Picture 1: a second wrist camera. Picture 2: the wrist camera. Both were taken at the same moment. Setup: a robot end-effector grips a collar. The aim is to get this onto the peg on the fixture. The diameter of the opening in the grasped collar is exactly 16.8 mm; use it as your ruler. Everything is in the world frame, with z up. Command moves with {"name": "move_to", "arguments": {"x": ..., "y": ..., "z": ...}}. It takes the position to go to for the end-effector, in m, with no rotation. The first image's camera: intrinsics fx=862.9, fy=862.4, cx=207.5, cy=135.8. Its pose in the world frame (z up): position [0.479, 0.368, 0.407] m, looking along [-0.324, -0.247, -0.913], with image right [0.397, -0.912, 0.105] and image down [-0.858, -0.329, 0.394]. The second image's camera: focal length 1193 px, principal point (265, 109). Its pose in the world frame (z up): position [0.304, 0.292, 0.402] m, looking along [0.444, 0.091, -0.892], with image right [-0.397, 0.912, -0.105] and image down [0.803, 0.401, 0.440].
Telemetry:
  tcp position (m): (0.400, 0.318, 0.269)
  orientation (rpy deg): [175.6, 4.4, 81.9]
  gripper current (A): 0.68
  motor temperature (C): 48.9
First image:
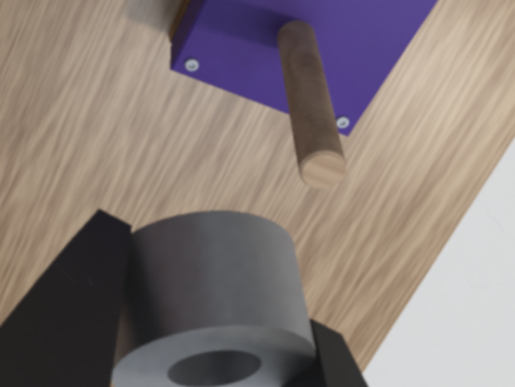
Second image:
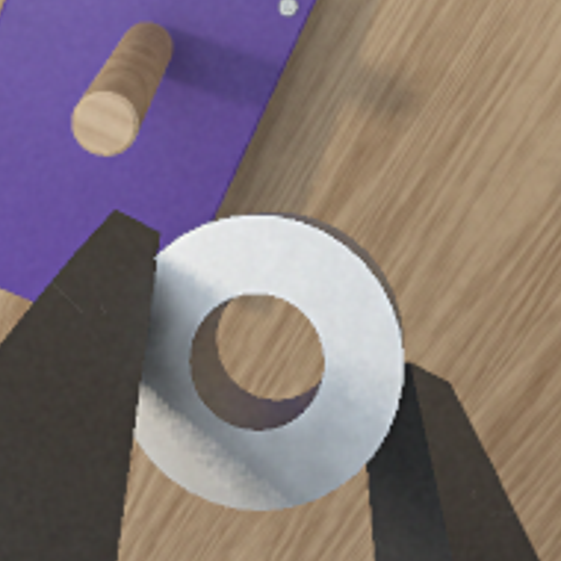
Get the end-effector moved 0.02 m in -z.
{"name": "move_to", "arguments": {"x": 0.400, "y": 0.318, "z": 0.249}}
